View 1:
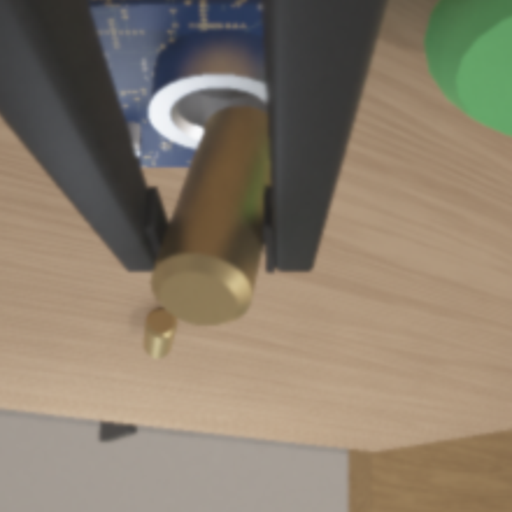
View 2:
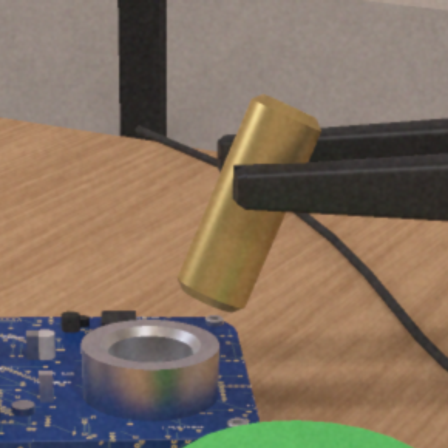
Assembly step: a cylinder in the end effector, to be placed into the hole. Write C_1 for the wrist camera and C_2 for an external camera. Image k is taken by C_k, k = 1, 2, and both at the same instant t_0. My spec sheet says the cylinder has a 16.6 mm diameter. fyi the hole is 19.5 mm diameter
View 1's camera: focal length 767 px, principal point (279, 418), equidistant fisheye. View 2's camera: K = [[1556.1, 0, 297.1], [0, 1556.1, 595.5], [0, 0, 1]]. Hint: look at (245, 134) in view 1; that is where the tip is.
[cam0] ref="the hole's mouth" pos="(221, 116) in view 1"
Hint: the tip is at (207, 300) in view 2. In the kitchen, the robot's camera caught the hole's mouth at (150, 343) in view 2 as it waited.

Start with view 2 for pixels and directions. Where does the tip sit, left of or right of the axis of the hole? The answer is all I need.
Right

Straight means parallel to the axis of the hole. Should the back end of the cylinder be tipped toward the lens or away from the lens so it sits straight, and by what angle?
Toward the lens, 10°

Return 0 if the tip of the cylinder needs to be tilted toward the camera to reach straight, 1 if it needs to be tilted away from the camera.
1

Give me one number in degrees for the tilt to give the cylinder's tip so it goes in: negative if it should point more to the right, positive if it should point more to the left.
-22°

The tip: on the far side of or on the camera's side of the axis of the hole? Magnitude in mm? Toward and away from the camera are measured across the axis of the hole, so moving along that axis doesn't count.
Camera's side, 5 mm
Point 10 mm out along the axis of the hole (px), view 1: (219, 154)
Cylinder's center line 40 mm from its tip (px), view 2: (279, 130)
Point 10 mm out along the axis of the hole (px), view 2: (150, 302)
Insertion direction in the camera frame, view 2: [-0.04, 0.86, 0.50]
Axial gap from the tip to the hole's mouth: 12 mm
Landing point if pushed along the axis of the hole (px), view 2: (207, 352)
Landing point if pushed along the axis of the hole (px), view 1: (247, 84)

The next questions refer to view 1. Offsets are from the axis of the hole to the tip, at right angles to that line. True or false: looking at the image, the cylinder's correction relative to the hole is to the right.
False

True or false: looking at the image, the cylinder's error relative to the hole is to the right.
True
